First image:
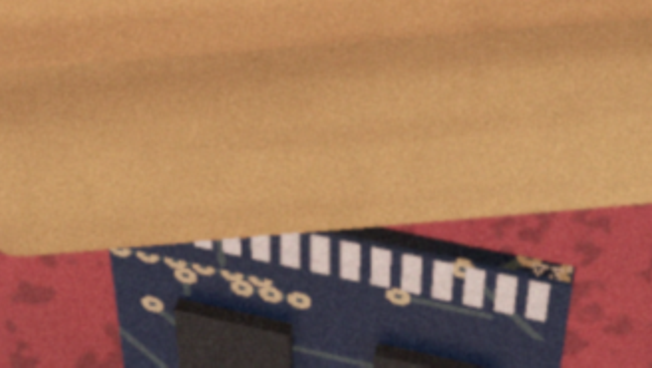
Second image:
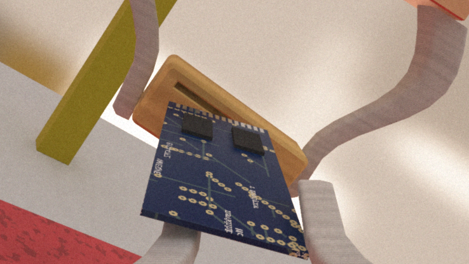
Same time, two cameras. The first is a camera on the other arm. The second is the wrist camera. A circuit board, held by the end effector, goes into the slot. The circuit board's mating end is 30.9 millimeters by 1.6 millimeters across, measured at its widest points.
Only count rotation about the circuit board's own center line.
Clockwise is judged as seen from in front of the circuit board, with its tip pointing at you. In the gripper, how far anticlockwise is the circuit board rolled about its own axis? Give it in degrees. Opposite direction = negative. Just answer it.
20
